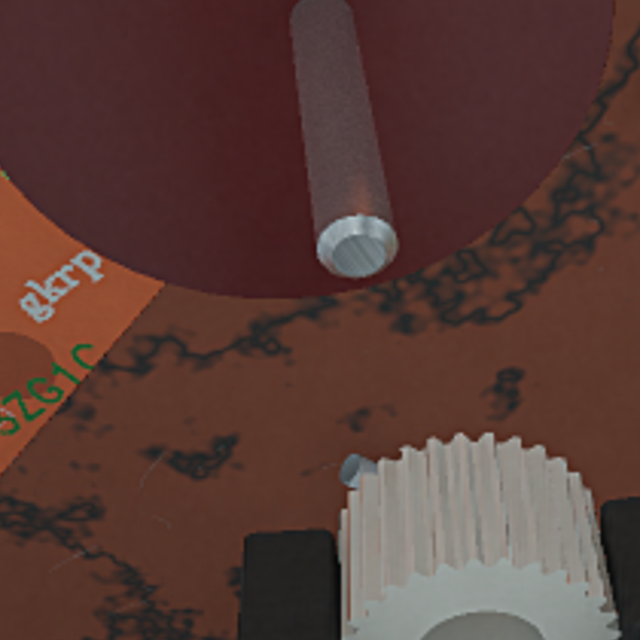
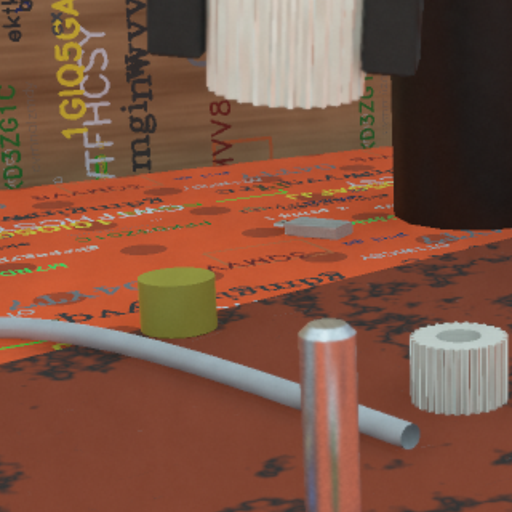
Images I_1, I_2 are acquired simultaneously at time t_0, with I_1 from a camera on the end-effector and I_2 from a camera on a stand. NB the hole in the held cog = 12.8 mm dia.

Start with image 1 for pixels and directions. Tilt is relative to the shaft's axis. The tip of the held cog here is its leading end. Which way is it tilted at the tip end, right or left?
right
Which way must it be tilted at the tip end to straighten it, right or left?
left
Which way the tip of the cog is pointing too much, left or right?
It points too much to the right.
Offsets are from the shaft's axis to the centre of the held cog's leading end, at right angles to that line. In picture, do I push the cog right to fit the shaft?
No
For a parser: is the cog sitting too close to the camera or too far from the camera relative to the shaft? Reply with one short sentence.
It is too far from the camera.
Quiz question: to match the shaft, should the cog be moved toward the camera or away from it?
Toward it
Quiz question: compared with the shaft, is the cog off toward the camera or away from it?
Away from it
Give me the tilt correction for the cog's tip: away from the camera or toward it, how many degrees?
Toward the camera, 6.5°
